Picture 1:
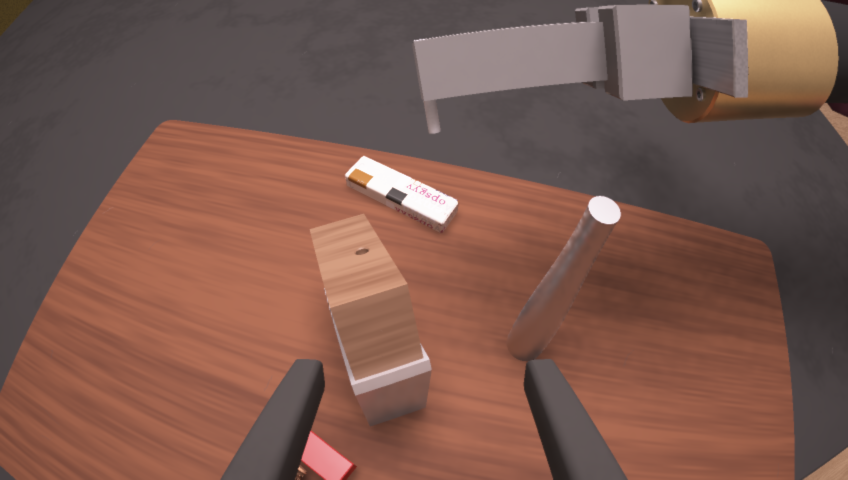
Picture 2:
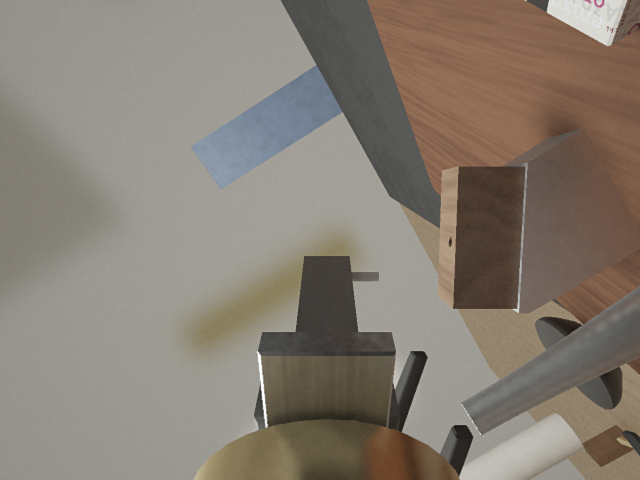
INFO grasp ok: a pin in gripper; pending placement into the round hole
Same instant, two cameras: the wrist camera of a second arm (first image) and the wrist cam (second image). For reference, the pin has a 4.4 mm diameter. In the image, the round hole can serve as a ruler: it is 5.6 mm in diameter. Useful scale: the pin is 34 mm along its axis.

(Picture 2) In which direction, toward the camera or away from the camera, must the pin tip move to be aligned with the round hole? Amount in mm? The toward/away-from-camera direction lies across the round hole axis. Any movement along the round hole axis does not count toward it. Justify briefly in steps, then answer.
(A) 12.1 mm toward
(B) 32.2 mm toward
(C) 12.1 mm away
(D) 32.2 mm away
Picture 2: leading end at (378, 276), round hole at (449, 241)
Picture 1: leading end at (434, 132), round hole at (361, 250)
Let g be the gap along the axis, d the offset away from picture 2's camera, and s the offset downward in picture 2
s ≈ 17.5 mm
In picture 2 it looks 31.0 mm out along the axis: 0.95 g + 0.31 d - 0.01 s = 31.0
In picture 1 it looks 35.6 mm across the axis (right is positive): -0.97 d + 0.25 s = 35.6
Solving: g = 43.3 mm, d = -32.2 mm
So: D
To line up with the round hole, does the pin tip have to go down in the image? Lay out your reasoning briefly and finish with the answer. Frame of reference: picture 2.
Leading end at (378, 276), round hole at (449, 241)
Gap along the axis ≈ 43.4 mm
Pushed straight in, it lands at (473, 276)
Its miss has a component of 35.0 px down in the image
Scale that way ≈ 2.0 px/mm
Offset = 35.0 / 2.0 = 17.5 mm
So: No
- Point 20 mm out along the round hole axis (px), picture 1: (350, 205)
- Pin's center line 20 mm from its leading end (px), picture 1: (425, 78)
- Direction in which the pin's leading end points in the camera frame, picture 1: [0.16, 0.88, 0.44]
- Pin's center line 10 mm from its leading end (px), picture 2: (356, 276)
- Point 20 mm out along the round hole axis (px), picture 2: (413, 241)
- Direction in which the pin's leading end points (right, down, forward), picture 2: [1.00, 0.00, 0.00]
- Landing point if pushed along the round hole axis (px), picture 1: (451, 238)
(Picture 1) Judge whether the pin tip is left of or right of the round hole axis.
Right
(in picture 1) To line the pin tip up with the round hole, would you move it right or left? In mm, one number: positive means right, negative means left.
-36.3
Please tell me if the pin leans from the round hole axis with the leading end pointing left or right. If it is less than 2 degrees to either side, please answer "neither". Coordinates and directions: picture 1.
neither
